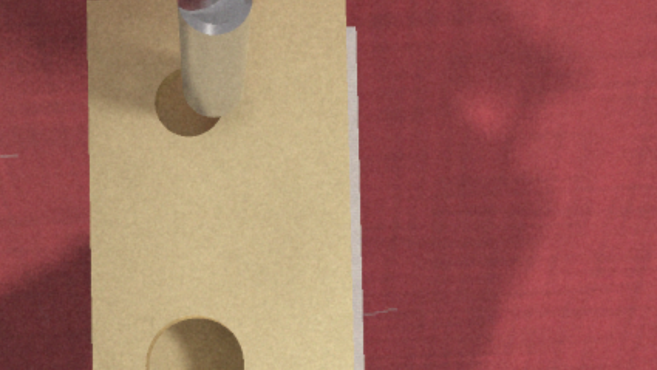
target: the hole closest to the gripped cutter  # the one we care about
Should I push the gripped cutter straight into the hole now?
Not yet. Tilt the gripped cutter's back end 5 deg left, pivoting on its leading end. Move the gripped cutter 4.0 mm left. Then push it straight in.

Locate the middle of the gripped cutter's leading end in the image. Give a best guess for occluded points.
(213, 88)

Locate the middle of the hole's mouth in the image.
(189, 101)

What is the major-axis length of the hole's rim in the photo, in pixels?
71 px

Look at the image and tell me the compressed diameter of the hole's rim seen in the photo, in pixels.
68 px

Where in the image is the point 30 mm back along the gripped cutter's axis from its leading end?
(214, 13)

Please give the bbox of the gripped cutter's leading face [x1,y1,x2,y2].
[189, 64, 237, 112]

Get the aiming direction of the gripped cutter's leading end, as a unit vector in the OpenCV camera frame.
[0.00, 0.03, 1.00]

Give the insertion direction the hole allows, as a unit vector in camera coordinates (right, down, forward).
[0.10, 0.03, 0.99]

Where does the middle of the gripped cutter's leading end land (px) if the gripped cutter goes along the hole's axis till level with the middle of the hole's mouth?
(215, 94)

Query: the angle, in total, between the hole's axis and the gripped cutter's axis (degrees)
6 deg
